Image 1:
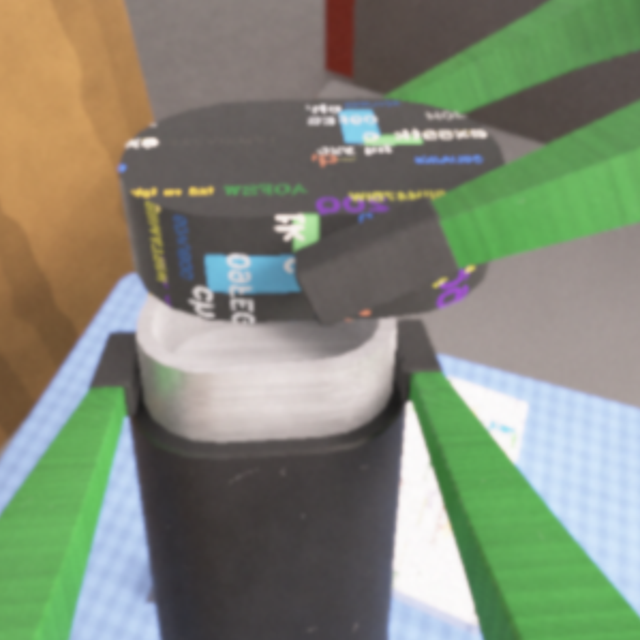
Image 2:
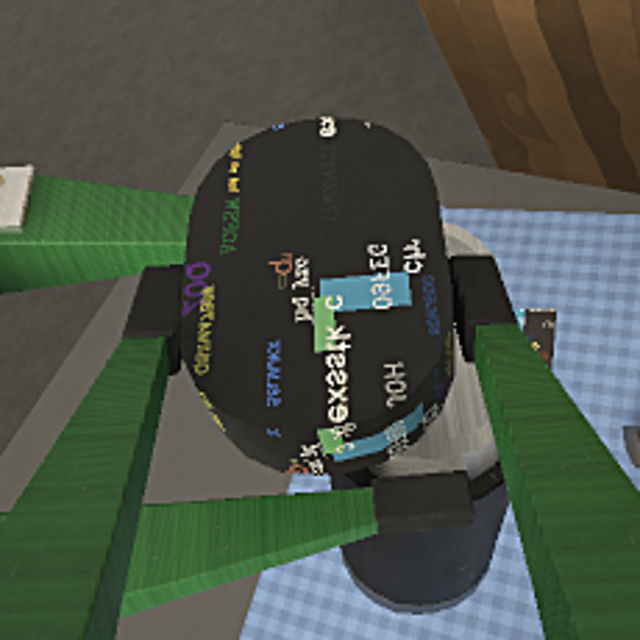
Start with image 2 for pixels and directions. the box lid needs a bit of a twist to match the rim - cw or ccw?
ccw
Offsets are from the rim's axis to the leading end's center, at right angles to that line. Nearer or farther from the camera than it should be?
nearer
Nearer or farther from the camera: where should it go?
farther
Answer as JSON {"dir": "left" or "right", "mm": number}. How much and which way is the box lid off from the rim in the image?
{"dir": "left", "mm": 17.8}
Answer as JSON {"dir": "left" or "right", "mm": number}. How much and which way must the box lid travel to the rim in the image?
{"dir": "right", "mm": 17.8}
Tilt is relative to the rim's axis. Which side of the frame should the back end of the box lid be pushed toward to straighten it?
Right
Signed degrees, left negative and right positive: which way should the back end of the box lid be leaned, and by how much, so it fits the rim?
+5°
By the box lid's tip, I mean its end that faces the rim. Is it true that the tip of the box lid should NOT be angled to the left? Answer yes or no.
no
